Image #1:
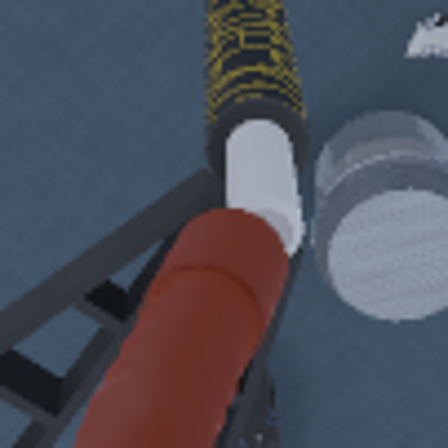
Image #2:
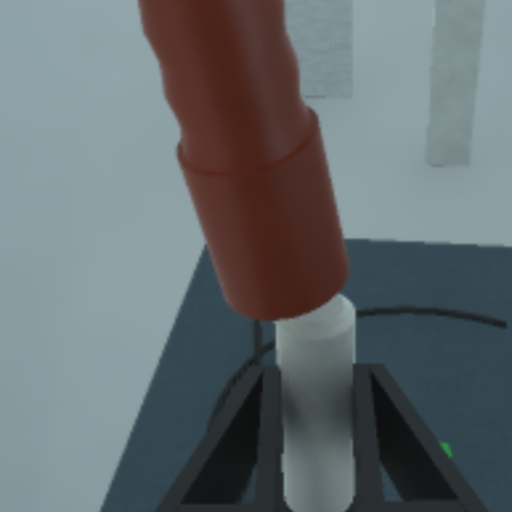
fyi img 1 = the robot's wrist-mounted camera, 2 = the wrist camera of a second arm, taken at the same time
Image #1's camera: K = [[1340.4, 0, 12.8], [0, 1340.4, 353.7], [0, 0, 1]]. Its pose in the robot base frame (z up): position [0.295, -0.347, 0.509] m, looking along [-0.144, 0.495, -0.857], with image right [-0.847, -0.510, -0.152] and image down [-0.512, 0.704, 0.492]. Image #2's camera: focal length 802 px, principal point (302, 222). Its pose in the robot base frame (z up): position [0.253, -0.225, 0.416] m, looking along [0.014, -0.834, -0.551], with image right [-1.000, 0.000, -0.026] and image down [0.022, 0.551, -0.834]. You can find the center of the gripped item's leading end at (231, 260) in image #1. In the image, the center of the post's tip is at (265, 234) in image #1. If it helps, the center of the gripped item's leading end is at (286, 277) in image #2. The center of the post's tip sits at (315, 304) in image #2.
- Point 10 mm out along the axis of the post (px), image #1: (268, 268)
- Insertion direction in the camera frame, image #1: [0.13, -0.46, 0.88]
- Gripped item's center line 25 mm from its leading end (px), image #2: (225, 57)
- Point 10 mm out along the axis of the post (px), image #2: (313, 227)
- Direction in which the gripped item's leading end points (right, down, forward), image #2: [0.19, 0.79, 0.58]
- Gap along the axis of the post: 5.9 mm
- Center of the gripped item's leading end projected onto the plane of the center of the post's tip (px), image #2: (288, 322)
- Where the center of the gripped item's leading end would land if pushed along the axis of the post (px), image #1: (230, 241)
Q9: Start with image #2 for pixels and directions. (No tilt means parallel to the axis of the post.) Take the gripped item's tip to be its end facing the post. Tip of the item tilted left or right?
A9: Right
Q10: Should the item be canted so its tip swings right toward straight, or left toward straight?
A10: Left
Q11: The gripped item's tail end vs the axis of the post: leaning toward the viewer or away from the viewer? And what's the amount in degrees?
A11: Toward, 5 deg
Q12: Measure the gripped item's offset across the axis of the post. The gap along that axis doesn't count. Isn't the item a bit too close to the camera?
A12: Yes
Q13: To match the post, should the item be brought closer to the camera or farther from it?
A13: Farther
